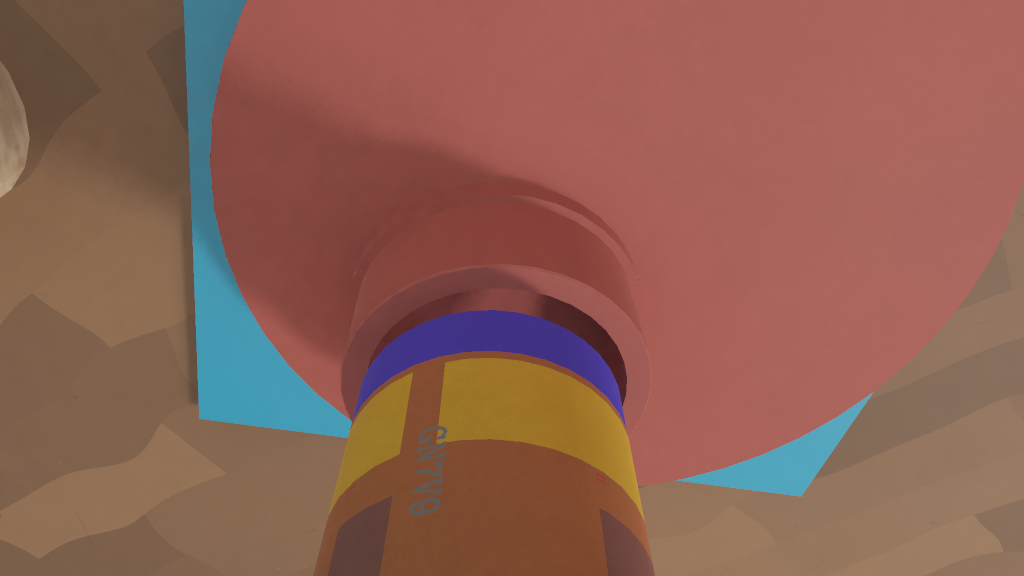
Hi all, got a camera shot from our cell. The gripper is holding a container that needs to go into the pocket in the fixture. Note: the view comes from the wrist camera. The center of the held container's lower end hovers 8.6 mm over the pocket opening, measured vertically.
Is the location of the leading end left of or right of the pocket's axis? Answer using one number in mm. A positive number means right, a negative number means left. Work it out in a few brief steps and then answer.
Leading end at (490, 410), pocket at (497, 393)
Gap along the axis ≈ 8.6 mm
Pushed straight in, it lands at (490, 380)
Its miss has a component of 6.6 px left
Scale that way ≈ 4.8 px/mm
Offset = 6.6 / 4.8 = 1.4 mm
Answer: -1.4
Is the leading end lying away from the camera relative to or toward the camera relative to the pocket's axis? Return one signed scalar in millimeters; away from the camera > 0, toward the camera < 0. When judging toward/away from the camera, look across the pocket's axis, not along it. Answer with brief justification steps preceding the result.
Leading end at (490, 410), pocket at (497, 393)
Gap along the axis ≈ 8.6 mm
Pushed straight in, it lands at (490, 380)
Its miss has a component of 12.9 px toward the camera
Scale that way ≈ 3.49 px/mm
Offset = 12.9 / 3.49 = 3.7 mm
Answer: -3.7
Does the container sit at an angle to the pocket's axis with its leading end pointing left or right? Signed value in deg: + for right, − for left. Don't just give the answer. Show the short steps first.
Leading end at (490, 410)
30 mm back along its center line: (486, 537)
If it were straight, that would be at (490, 542)
The difference has a component of 3.3 px left
At about 6.11 px/mm, that's 3.3 / 6.11 = 0.5 mm
Its tail end leans asin(0.5 / 30) = 1° that way, so its leading end points right
Answer: +1
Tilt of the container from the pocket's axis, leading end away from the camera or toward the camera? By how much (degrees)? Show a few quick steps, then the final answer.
If it were straight, the container would be seen about 46° from end-on
It's seen about 43° from end-on
Its tail end leans 46 - 43 = 3° toward the camera, so its leading end points away from the camera
Answer: 3° away
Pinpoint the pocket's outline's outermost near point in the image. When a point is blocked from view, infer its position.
(496, 288)
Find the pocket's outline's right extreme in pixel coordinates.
(626, 391)
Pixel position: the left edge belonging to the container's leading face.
(370, 409)
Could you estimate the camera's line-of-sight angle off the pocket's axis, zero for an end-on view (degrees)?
44
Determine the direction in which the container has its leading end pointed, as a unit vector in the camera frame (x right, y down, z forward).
[-0.01, -0.54, 0.84]
